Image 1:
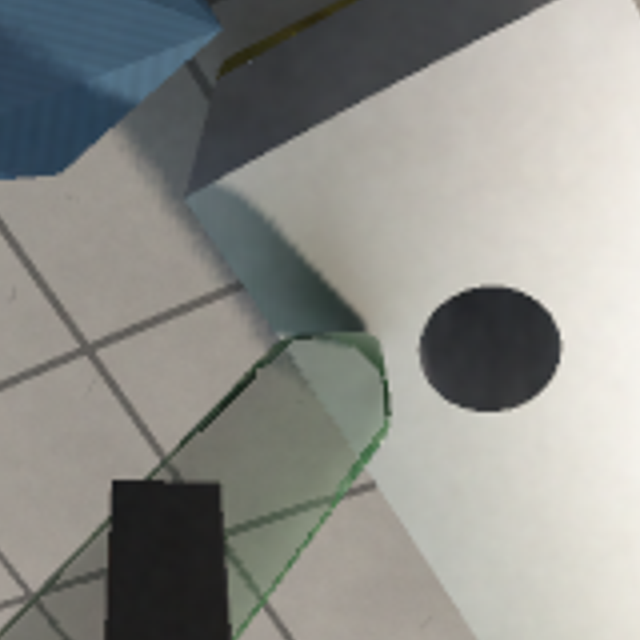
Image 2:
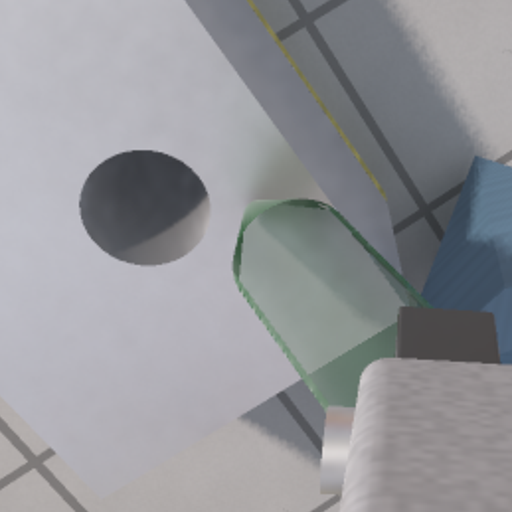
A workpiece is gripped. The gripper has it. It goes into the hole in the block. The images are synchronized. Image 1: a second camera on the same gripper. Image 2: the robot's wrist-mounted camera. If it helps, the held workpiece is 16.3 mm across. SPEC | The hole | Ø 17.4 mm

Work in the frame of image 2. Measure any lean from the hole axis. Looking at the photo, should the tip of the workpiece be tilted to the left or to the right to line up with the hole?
To the right.
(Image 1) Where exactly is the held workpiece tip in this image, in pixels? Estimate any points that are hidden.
x=366, y=348
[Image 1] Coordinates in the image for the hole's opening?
x=490, y=350
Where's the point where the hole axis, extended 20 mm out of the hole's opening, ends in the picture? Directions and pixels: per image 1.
x=502, y=437
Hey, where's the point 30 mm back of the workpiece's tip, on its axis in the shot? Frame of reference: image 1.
x=268, y=464
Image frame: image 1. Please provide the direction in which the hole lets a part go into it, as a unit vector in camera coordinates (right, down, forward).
[0.12, -0.59, 0.80]
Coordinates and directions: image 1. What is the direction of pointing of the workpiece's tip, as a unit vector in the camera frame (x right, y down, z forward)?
[0.45, -0.51, 0.74]
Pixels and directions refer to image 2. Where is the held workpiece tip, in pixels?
x=257, y=213
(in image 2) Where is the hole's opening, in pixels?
x=145, y=209
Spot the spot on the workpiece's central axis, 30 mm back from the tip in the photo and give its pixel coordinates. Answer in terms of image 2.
x=339, y=310
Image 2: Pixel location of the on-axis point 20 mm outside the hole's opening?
x=127, y=271
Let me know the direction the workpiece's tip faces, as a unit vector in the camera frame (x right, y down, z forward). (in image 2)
[-0.51, -0.39, 0.77]
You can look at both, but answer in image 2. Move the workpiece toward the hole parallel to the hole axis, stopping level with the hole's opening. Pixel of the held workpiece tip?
x=257, y=208
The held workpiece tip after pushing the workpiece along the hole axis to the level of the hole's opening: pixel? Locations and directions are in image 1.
x=366, y=341
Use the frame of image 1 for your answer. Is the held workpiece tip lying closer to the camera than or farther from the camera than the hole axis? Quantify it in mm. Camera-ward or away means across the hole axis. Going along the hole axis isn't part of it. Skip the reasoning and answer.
Closer, 2.4 mm
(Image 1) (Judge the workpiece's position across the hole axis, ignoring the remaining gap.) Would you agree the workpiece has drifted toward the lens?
Yes
